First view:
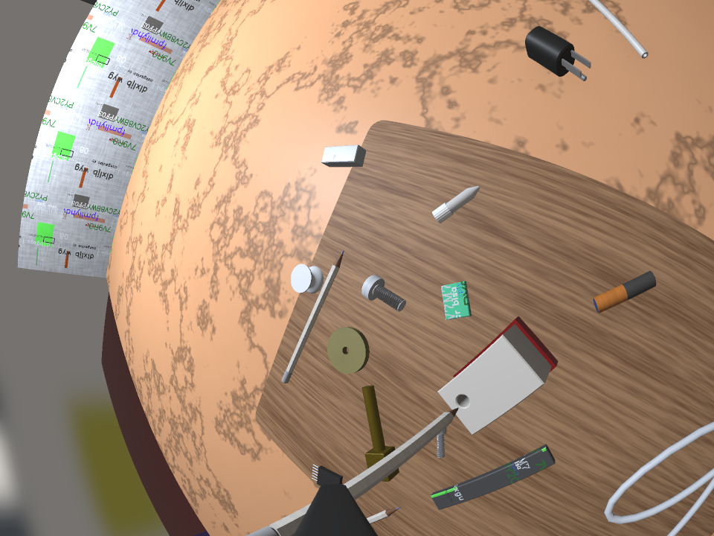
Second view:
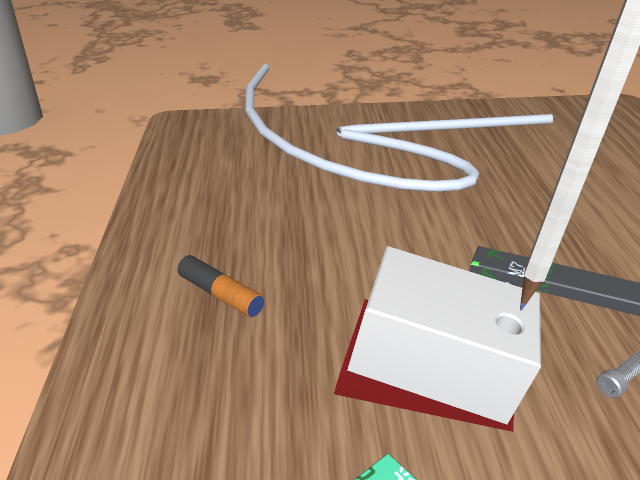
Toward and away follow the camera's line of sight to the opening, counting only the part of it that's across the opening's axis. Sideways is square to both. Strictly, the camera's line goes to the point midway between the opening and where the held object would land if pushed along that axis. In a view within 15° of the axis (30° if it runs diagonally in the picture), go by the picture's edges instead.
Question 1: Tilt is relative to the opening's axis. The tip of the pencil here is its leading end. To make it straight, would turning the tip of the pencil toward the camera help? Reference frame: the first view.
Yes
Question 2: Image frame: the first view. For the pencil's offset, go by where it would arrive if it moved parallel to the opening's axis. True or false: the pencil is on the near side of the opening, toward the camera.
False
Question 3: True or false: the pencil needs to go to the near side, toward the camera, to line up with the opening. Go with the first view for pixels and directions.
True
